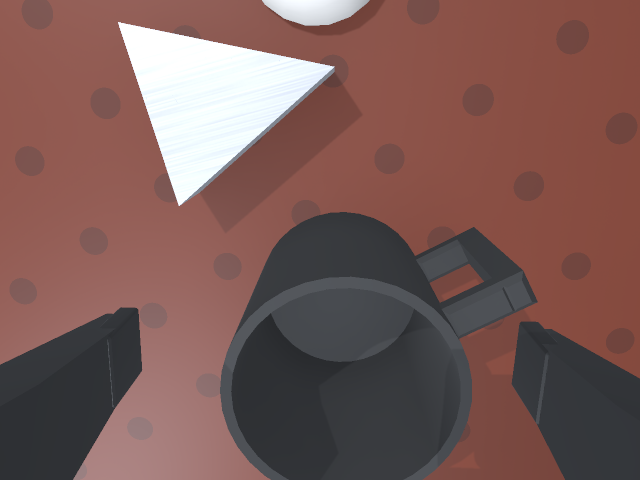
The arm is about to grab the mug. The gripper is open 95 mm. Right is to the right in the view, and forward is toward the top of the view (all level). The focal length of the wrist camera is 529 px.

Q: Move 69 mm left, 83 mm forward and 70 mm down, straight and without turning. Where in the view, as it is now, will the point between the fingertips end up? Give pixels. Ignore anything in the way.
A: (130, 35)

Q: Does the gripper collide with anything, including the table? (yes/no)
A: no

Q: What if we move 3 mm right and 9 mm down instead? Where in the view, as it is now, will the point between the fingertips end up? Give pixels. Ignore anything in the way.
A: (339, 331)

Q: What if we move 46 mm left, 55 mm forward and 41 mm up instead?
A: (28, 135)

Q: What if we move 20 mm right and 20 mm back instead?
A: (401, 416)

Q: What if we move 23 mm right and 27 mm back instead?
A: (413, 439)

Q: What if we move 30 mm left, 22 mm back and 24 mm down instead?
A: (230, 375)

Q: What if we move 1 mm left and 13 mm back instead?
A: (322, 392)

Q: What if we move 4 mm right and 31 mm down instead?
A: (341, 301)
